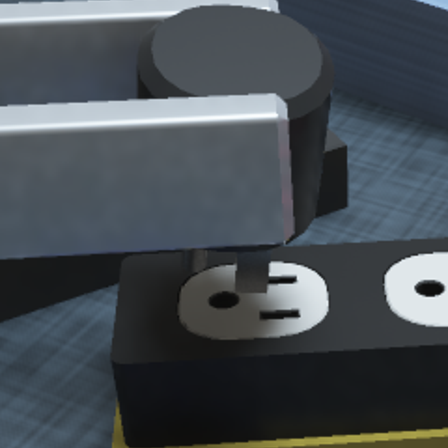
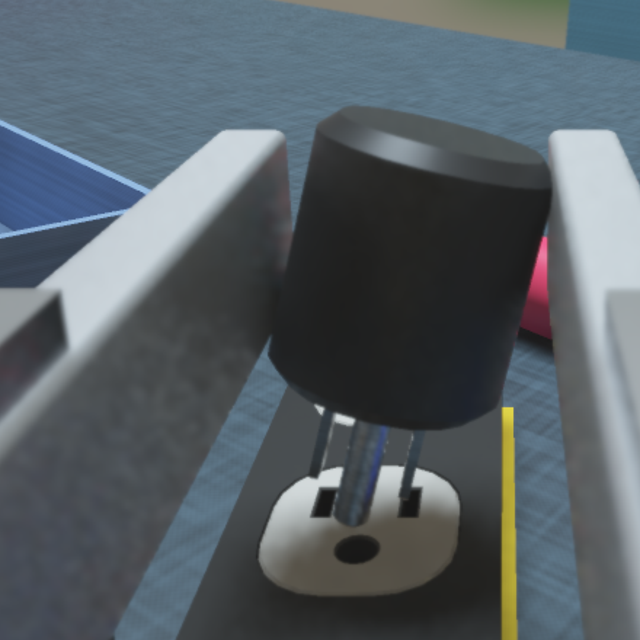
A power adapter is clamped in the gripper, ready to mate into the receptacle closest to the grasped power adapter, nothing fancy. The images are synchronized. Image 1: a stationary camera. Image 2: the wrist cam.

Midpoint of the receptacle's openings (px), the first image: (253, 298)
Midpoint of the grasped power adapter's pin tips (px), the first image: (224, 266)
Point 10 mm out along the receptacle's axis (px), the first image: (249, 255)
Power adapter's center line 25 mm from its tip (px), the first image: (230, 171)
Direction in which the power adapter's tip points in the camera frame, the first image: [-0.14, 0.63, 0.77]
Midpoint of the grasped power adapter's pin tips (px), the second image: (355, 497)
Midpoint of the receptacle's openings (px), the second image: (362, 522)
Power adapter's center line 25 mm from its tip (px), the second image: (396, 326)
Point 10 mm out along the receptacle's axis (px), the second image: (359, 462)
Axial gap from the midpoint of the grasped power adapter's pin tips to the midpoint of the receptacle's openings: 7.9 mm
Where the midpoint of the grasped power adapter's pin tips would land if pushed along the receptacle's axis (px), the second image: (358, 546)
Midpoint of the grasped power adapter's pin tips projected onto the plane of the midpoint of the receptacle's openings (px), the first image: (227, 300)
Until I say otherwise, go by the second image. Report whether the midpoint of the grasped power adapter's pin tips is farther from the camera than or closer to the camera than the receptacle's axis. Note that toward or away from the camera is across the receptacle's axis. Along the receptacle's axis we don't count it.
Closer
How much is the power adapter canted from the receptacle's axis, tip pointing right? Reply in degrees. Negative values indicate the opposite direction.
-15
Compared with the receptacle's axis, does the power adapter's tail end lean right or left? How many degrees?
15 degrees right
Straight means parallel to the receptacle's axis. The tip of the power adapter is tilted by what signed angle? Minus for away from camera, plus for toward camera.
+5°
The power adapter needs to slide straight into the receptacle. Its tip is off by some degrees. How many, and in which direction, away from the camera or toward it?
5 degrees, toward the camera.
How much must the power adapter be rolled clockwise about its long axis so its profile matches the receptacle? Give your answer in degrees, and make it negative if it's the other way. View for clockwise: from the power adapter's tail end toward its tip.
0
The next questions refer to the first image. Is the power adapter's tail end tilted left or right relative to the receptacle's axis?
Right
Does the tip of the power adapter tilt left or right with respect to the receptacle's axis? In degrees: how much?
7 degrees left
